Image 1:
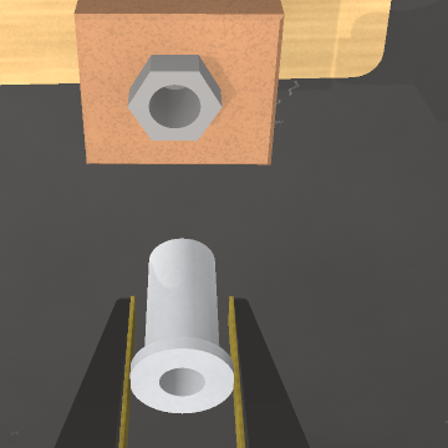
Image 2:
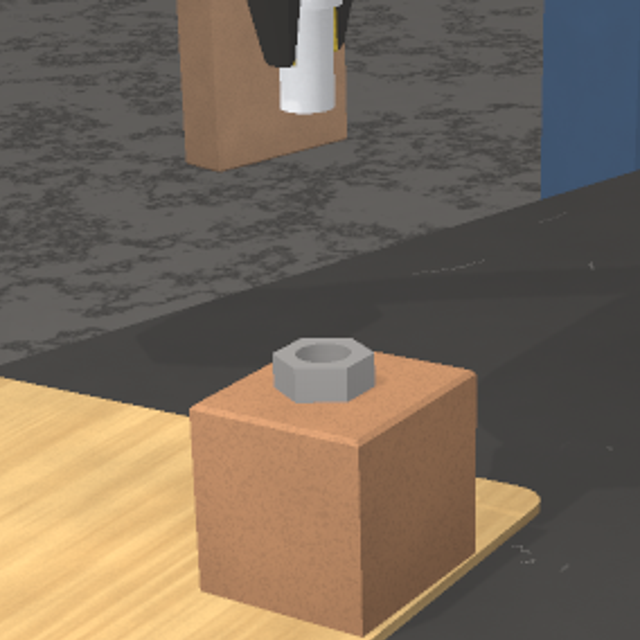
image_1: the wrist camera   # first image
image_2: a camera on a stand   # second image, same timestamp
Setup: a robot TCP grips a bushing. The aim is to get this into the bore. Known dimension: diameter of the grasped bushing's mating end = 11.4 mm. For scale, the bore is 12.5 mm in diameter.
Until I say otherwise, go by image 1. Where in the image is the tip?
(182, 262)
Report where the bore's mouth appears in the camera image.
(174, 107)
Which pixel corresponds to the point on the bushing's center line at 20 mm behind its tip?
(182, 360)
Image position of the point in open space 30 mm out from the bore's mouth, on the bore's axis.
(173, 187)
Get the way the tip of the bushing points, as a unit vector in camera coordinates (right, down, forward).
[0.00, -0.56, 0.83]
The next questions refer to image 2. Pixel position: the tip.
(307, 106)
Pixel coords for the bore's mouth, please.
(323, 353)
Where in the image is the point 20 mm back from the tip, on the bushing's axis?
(305, 11)
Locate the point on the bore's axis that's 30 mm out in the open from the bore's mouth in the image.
(319, 222)
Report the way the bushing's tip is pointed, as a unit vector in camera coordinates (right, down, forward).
[0.04, 0.90, 0.43]
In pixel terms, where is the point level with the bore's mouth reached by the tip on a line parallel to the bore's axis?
(315, 348)
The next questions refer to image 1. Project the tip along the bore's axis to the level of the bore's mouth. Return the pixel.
(182, 95)
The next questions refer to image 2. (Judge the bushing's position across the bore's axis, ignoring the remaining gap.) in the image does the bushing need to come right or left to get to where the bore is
right
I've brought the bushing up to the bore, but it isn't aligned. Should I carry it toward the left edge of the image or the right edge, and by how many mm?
The right edge, 1.8 mm
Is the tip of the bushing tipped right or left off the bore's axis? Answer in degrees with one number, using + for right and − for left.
-1
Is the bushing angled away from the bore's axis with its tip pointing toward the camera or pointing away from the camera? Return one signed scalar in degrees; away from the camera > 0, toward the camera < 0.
+1
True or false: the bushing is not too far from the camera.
False
